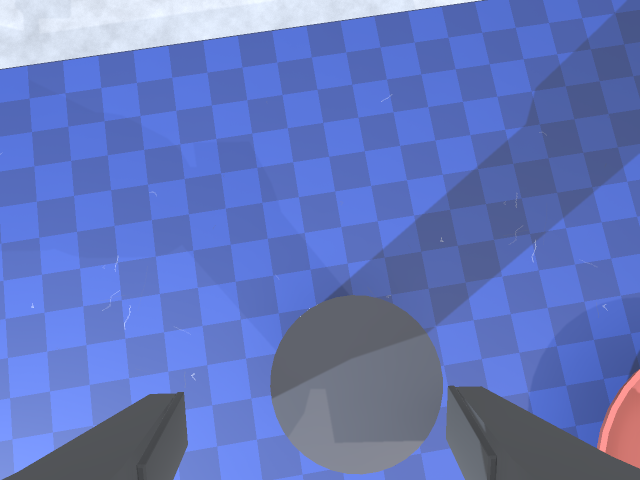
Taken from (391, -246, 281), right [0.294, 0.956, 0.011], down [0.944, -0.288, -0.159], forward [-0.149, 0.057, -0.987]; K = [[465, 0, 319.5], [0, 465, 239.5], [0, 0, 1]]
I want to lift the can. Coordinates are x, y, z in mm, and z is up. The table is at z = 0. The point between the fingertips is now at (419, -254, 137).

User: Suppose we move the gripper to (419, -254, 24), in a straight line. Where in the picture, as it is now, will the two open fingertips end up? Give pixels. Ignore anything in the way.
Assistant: (244, 371) and (387, 368)

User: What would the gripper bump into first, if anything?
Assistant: The can

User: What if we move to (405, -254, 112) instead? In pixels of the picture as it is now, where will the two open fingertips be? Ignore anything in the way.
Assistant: (195, 362) and (413, 357)
